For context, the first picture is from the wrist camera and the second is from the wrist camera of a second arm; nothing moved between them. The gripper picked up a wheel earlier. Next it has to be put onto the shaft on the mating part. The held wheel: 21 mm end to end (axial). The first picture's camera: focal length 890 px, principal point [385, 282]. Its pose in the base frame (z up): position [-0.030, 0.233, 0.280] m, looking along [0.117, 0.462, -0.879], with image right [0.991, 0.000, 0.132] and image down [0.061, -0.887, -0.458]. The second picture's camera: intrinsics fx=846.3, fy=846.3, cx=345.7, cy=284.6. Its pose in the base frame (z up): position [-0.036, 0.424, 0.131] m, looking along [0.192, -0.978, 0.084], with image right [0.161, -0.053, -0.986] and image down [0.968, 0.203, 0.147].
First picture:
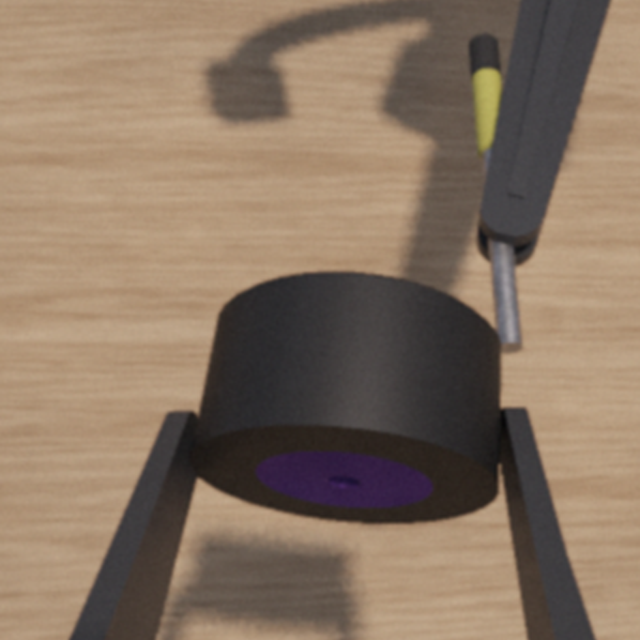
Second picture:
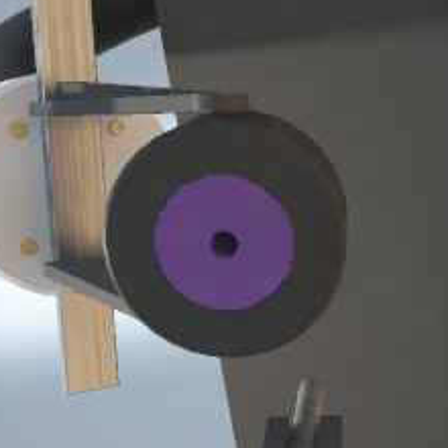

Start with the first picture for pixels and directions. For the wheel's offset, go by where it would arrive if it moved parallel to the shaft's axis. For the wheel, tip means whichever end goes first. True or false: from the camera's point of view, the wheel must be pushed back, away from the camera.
True

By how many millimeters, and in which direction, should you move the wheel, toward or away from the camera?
15.7 mm away from the camera

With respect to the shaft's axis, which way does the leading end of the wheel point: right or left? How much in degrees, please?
Right, 5 degrees

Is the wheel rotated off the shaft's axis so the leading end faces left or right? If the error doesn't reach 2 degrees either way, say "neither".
Right

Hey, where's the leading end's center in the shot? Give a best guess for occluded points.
[359, 341]

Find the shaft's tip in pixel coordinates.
[509, 348]

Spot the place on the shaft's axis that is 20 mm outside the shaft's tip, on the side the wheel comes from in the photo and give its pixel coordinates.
[520, 467]

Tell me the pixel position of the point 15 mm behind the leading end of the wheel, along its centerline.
[348, 439]

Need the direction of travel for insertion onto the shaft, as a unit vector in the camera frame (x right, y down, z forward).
[-0.01, -0.86, 0.51]

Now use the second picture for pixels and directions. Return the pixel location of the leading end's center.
[224, 244]

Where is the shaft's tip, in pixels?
[312, 389]

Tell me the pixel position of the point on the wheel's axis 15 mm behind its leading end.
[235, 225]

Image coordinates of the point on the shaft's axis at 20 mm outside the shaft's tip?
[316, 356]

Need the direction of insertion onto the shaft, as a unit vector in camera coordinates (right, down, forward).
[0.00, 0.19, -0.98]

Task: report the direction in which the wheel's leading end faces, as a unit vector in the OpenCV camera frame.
[-0.01, 0.28, -0.96]

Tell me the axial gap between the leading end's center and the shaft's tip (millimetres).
5.6 mm

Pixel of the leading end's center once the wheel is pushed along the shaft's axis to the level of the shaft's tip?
[219, 249]

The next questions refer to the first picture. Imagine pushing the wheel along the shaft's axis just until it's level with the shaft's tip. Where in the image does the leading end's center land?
[359, 307]

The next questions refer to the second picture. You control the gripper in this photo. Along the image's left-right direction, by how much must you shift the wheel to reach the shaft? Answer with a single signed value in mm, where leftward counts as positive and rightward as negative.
-14.8 mm
